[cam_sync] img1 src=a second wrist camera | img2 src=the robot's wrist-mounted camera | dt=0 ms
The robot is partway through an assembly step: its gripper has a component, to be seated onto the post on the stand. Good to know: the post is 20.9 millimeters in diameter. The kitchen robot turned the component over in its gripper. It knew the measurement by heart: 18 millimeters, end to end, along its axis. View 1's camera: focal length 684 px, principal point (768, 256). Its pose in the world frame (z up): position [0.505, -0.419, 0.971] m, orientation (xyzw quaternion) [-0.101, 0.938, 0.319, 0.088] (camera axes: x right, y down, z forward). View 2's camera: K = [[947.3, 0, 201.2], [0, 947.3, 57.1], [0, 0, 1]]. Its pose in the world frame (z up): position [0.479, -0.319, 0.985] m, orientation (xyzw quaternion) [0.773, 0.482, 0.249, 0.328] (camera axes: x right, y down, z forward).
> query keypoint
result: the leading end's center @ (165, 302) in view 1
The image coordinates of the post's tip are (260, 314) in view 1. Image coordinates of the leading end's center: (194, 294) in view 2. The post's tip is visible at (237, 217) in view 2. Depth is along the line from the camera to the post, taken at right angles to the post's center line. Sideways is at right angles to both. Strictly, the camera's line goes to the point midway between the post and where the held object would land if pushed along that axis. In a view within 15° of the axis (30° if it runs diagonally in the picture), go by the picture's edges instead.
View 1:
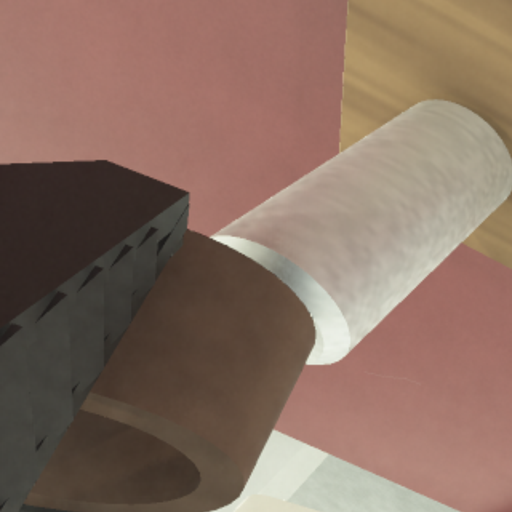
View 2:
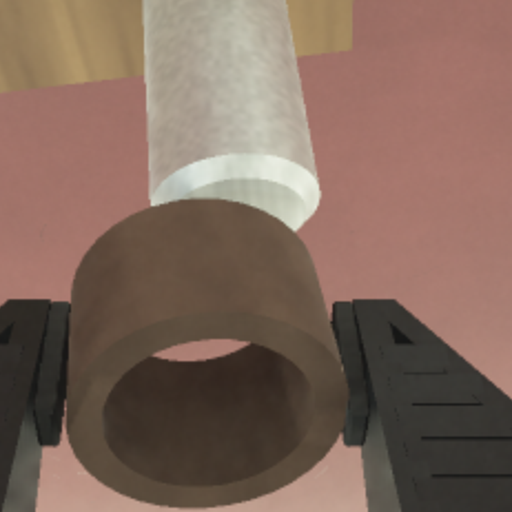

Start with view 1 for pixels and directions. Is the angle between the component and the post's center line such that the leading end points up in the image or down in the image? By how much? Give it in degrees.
18° up

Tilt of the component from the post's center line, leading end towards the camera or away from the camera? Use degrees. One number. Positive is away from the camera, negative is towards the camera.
6
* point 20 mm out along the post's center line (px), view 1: (99, 443)
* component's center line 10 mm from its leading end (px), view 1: (109, 381)
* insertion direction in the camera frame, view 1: [0.23, -0.58, 0.78]
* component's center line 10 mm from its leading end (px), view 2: (202, 358)
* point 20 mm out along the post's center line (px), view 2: (254, 377)
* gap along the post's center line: 7.1 mm
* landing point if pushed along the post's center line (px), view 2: (191, 243)
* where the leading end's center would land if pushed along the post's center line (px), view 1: (220, 264)

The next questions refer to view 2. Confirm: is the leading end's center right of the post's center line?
no

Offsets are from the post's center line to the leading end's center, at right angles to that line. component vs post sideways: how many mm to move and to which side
5.9 mm, right

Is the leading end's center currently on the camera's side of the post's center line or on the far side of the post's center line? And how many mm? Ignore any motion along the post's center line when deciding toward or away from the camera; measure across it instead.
5.1 mm to the far side

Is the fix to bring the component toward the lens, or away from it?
Toward the lens, 5.1 mm.

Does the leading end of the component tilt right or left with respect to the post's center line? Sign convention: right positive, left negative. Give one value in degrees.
-2

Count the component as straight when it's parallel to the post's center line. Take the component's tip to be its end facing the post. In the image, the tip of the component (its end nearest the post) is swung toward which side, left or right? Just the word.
left
